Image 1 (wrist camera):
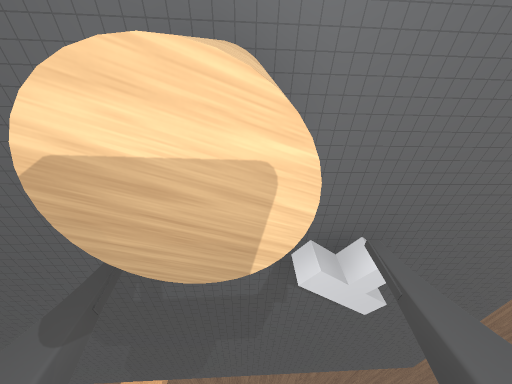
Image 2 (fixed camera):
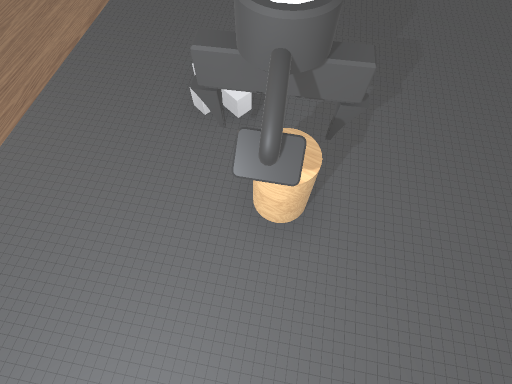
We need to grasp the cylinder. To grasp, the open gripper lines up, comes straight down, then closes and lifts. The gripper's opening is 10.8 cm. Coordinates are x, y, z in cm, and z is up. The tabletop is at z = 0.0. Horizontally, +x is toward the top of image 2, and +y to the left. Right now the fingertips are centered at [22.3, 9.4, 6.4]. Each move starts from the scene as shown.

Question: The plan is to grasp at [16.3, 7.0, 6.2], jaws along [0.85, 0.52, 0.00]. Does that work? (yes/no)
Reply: yes

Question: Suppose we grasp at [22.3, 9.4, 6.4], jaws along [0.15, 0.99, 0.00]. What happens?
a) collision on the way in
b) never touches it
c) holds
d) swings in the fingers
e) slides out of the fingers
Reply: b

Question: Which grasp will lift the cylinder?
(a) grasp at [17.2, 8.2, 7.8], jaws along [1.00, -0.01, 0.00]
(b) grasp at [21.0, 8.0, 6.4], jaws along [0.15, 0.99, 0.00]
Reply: (a)

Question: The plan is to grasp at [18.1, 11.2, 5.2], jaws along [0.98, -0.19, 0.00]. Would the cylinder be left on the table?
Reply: Yes.

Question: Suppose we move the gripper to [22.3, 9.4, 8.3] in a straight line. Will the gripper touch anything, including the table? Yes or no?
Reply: No

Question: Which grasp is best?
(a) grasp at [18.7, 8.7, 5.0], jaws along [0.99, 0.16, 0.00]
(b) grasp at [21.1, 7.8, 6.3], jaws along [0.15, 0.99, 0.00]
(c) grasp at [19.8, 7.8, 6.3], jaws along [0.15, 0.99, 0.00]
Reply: (a)

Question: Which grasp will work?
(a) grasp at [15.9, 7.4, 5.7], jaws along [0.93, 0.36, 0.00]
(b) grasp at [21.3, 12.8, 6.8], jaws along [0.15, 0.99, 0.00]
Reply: (a)

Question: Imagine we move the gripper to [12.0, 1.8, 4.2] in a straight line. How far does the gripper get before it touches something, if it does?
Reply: About 5.5 cm

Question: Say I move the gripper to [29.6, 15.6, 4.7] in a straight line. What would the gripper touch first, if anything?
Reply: Nothing

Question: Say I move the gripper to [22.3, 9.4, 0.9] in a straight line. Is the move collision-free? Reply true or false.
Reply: false
